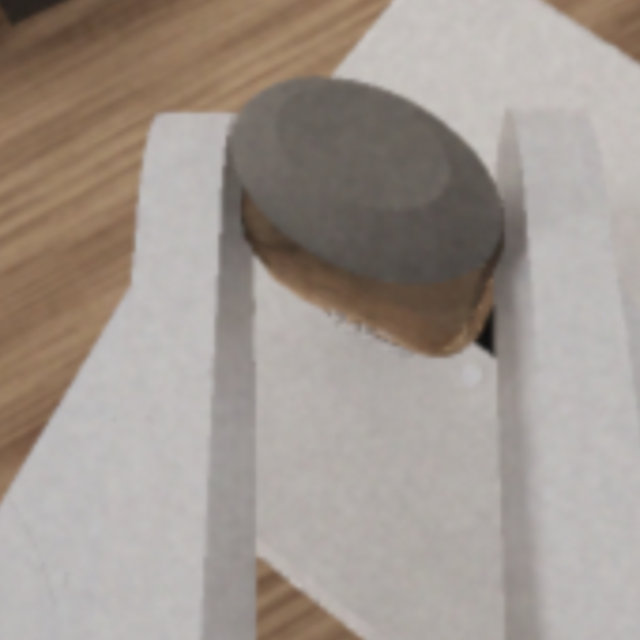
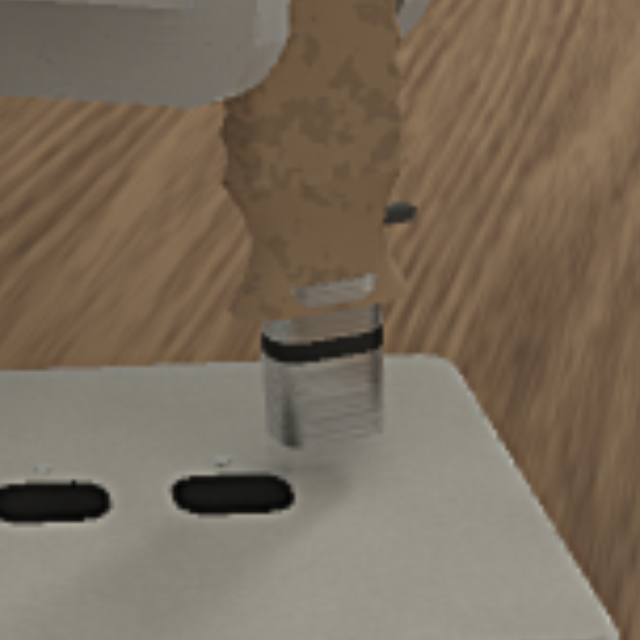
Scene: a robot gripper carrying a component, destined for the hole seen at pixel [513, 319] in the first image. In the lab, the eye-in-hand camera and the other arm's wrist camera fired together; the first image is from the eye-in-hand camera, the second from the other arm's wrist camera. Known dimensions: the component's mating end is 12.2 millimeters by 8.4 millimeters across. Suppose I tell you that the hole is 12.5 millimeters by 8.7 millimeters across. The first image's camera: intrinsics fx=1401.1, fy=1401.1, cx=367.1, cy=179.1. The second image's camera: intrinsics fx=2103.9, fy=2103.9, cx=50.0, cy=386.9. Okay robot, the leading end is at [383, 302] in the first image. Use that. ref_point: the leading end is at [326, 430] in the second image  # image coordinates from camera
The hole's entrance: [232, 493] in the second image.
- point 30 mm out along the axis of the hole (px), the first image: [544, 228]
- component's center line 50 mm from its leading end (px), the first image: [370, 206]
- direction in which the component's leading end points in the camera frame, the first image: [0.03, 0.21, 0.98]
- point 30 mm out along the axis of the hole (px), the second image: [242, 218]
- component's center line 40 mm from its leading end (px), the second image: [308, 51]
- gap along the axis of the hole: 3.3 mm
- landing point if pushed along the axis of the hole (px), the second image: [324, 458]
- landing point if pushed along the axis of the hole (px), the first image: [384, 310]
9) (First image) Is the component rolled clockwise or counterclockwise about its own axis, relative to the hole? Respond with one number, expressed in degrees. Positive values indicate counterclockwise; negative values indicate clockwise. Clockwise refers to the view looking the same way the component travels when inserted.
12
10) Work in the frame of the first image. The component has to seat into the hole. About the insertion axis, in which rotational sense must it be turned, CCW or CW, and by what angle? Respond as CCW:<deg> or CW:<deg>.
CW:12
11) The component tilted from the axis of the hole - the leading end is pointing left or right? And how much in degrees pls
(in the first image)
right, 1 deg
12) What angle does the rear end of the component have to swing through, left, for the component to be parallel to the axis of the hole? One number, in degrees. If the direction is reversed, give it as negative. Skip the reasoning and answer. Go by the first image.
-1
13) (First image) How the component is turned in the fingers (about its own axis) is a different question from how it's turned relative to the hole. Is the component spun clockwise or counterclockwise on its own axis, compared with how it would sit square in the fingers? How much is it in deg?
clockwise, 26 deg
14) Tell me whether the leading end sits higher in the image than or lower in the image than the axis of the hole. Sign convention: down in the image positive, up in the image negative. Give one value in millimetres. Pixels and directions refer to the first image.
-1.0
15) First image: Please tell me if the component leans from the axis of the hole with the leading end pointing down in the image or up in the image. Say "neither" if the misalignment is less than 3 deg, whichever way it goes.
up
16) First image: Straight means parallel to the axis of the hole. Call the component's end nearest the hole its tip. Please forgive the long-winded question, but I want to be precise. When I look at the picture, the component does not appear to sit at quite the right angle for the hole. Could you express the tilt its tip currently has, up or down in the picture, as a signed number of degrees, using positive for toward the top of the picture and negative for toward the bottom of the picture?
+8°
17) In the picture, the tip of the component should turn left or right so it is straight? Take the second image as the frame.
left
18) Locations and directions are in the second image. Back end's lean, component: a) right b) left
b
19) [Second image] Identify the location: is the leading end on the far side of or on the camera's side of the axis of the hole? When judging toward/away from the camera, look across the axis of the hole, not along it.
far side
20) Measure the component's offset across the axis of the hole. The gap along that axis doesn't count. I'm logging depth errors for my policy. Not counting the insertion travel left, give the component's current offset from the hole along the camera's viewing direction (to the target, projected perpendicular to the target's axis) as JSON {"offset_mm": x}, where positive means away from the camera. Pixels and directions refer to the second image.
{"offset_mm": 9.0}
